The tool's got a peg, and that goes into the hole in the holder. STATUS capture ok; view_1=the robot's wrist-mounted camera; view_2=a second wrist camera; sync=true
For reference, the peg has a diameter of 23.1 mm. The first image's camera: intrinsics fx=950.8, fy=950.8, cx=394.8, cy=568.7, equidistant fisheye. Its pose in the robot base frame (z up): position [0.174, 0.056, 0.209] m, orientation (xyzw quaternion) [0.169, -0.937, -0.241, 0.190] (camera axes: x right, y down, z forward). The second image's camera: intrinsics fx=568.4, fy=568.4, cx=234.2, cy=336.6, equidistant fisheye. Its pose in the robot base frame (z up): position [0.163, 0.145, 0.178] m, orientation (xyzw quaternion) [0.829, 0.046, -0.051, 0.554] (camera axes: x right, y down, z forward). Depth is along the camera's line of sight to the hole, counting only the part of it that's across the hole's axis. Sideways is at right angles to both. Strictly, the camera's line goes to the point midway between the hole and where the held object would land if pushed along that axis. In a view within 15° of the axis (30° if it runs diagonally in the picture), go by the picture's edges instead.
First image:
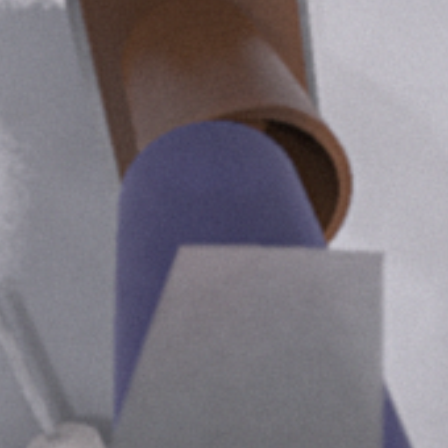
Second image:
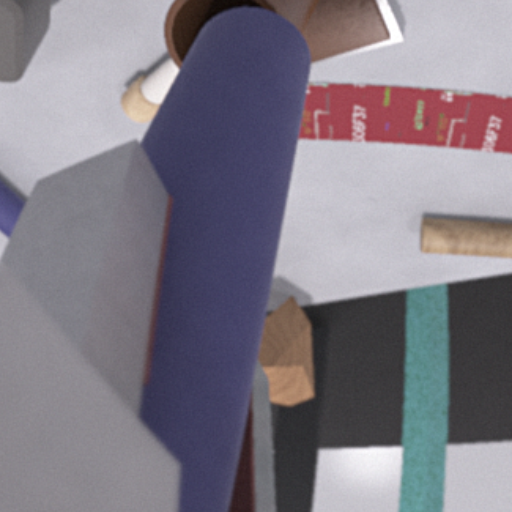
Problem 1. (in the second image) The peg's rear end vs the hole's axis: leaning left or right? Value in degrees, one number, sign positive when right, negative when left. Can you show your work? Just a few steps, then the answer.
Tip at [252, 60]
50 mm back along its center line: [191, 236]
If it were straight, that would be at [156, 223]
The difference has a component of 36.5 px right
At about 7.56 px/mm, that's 36.5 / 7.56 = 4.8 mm
Its rear end leans asin(4.8 / 50) = 6° that way, so its tip points left
=> 6
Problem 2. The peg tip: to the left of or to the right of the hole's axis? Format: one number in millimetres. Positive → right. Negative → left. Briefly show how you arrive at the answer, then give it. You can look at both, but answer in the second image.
Tip at [252, 60], hole at [224, 40]
Gap along the axis ≈ 7.5 mm
Pushed straight in, it lands at [261, 45]
Its miss has a component of 33.0 px right
Scale that way ≈ 4.8 px/mm
Offset = 33.0 / 4.8 = 6.9 mm
=> 6.9
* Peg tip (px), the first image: [209, 207]
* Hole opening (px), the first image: [255, 199]
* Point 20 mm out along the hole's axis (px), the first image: [286, 268]
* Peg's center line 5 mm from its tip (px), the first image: [212, 222]
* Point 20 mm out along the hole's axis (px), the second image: [192, 82]
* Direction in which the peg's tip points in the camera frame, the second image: [0.18, -0.81, 0.56]
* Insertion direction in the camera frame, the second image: [0.27, -0.78, 0.57]
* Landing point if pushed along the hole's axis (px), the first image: [201, 184]
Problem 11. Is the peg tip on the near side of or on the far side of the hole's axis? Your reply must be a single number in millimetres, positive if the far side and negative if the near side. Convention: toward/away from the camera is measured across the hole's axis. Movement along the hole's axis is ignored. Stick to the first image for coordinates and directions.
-5.2
